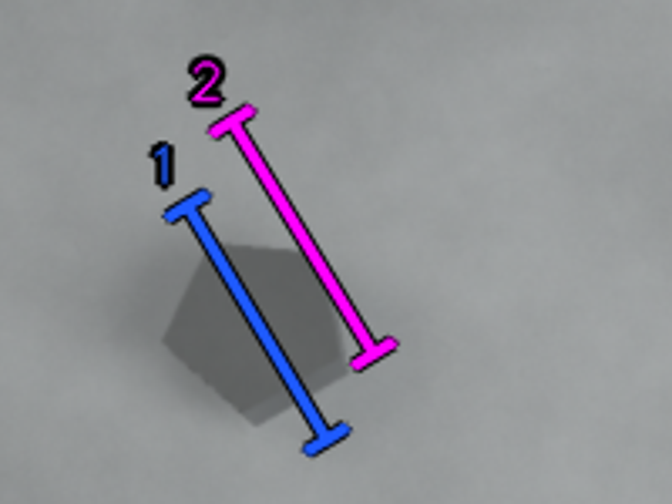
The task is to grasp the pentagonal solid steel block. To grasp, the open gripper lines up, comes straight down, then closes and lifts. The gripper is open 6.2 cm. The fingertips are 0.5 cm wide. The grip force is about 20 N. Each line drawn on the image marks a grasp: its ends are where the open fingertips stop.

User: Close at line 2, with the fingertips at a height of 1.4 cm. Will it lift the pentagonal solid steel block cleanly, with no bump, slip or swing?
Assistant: No
